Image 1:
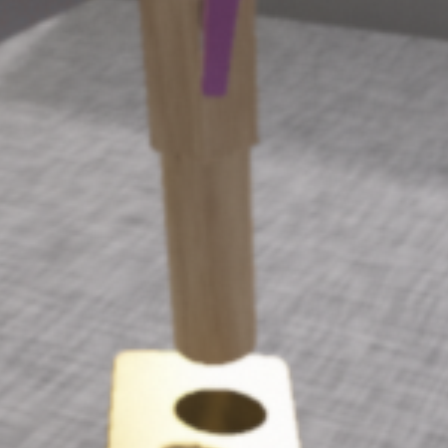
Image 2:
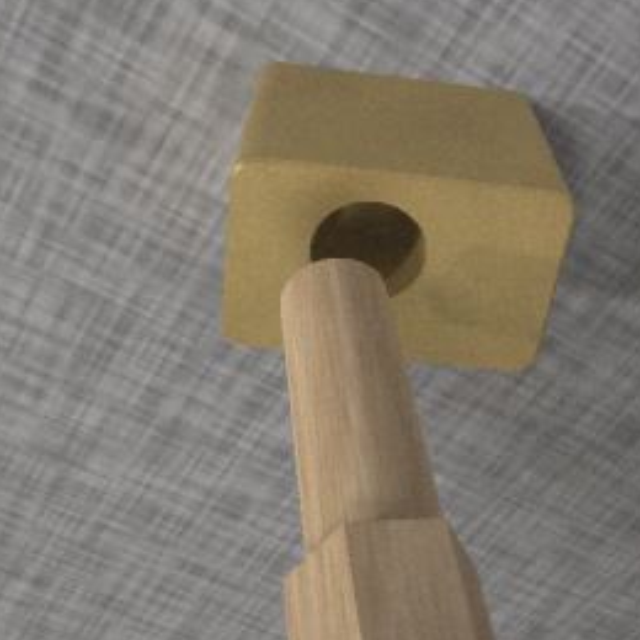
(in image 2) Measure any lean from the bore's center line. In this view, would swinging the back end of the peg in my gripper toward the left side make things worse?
No
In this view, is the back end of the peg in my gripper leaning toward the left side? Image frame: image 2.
No
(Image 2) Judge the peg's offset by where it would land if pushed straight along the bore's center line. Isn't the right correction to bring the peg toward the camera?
Yes
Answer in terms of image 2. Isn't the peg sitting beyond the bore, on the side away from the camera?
Yes
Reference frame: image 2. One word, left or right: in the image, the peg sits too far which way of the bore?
left
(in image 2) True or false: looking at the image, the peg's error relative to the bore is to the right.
False
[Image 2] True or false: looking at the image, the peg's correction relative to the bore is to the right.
True
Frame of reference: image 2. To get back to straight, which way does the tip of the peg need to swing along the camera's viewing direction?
Away from the camera
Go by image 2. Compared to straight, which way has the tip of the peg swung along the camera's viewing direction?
Toward the camera
